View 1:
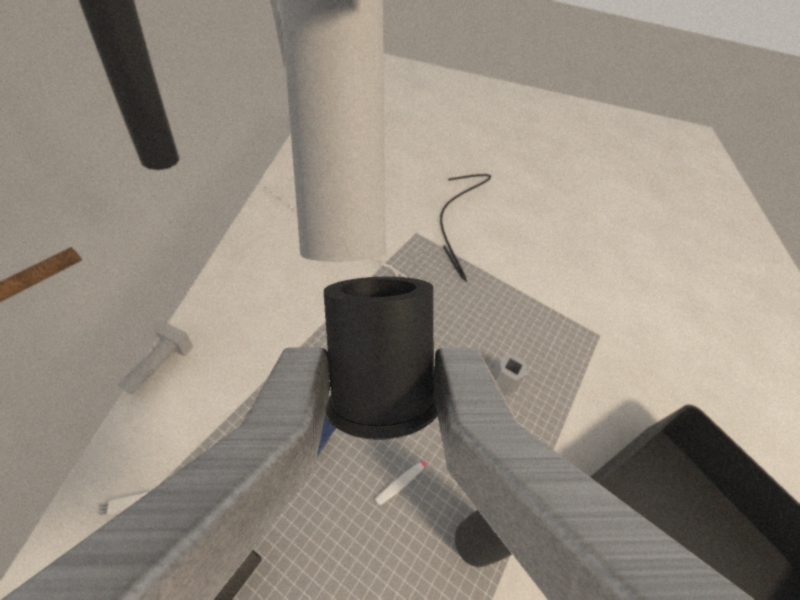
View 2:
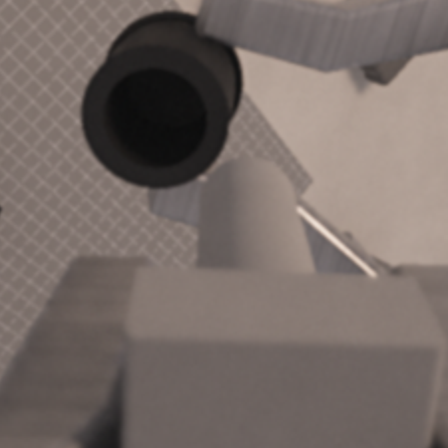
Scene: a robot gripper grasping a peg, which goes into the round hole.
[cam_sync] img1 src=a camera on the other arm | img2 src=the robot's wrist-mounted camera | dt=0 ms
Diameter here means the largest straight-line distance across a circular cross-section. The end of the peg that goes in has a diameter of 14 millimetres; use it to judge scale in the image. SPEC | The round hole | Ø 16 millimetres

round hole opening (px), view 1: (378, 287)
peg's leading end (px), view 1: (343, 252)
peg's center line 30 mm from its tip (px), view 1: (334, 45)
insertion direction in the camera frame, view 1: [0.02, 0.97, 0.26]
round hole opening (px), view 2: (155, 119)
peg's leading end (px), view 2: (247, 202)
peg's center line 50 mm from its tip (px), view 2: (268, 398)
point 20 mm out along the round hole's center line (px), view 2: (136, 158)
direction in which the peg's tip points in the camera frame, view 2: [-0.07, -0.31, 0.95]
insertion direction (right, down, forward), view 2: [-0.02, -0.31, 0.95]
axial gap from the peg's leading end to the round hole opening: 10.1 mm
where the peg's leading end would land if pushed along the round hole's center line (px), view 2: (248, 179)
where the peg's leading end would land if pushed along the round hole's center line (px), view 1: (347, 310)
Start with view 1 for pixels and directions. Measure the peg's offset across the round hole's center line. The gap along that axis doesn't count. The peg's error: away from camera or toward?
Toward the camera.
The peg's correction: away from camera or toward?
Away from the camera.
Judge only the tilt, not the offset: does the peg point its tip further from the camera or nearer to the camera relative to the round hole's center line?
further
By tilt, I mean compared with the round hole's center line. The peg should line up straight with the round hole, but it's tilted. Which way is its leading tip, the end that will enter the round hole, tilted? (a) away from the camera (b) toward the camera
a
